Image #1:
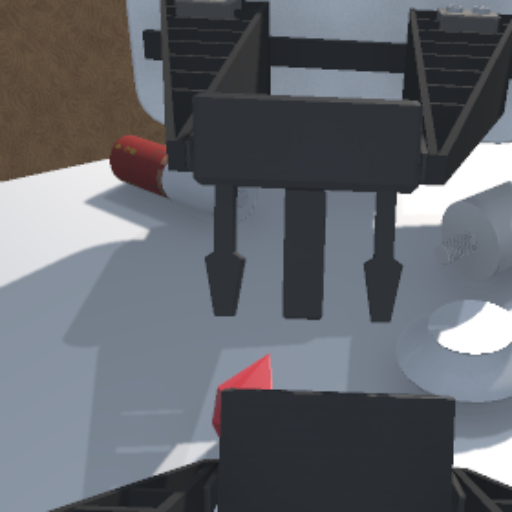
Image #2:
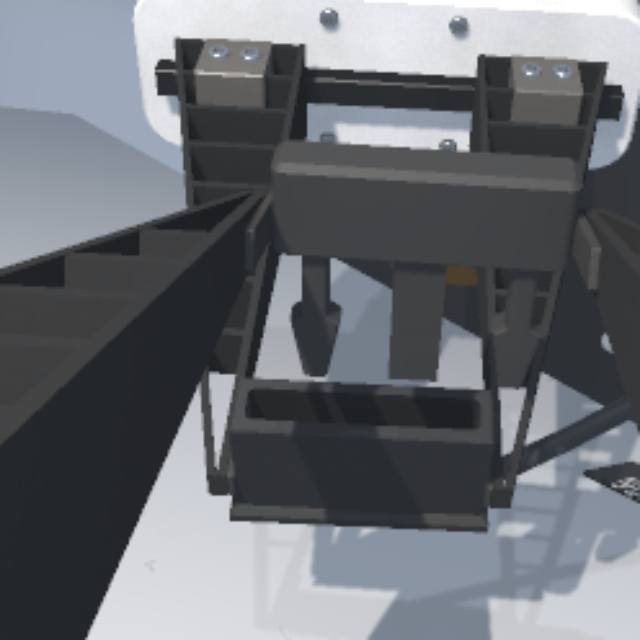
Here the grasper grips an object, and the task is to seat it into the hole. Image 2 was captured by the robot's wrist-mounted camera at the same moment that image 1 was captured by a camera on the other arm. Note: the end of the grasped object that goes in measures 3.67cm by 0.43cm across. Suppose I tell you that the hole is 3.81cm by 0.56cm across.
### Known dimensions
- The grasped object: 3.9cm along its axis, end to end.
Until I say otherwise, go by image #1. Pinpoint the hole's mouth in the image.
(338, 392)

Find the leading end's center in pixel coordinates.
(302, 318)

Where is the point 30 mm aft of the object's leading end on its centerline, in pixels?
(307, 152)

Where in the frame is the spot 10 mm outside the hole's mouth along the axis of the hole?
(340, 338)

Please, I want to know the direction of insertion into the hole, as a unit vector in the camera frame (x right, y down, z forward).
[-0.04, 1.00, 0.01]

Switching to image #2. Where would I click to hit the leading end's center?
(412, 371)

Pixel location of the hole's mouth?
(363, 408)

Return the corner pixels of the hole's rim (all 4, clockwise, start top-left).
(248, 387), (480, 399), (481, 430), (243, 418)

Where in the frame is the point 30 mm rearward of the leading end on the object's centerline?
(424, 215)

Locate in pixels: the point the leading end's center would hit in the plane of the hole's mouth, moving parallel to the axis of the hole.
(408, 419)

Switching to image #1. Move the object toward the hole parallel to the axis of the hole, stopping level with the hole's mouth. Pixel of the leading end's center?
(300, 390)

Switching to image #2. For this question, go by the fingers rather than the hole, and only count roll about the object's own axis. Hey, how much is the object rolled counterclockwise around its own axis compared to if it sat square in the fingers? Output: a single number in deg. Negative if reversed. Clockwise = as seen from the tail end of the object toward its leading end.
0.1

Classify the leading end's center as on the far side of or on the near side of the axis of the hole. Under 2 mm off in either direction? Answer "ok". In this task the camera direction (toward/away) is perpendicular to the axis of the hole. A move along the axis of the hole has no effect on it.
ok

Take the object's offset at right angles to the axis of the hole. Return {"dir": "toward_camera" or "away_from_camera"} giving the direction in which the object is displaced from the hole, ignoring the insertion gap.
{"dir": "toward_camera"}

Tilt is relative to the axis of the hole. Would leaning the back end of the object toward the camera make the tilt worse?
No
